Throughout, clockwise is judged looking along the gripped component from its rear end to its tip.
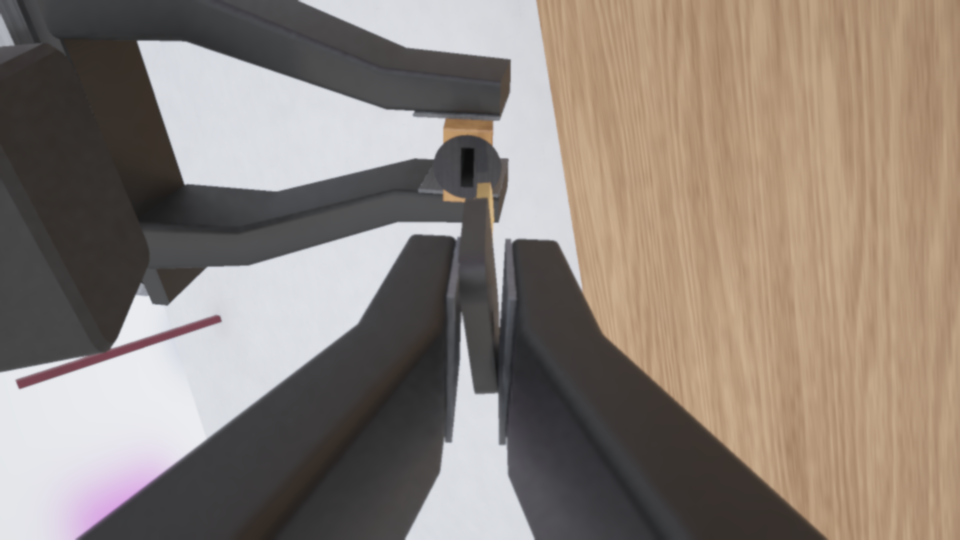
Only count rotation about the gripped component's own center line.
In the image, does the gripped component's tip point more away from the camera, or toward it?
away

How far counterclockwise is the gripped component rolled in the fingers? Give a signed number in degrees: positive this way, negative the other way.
8

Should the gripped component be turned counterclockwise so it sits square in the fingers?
no
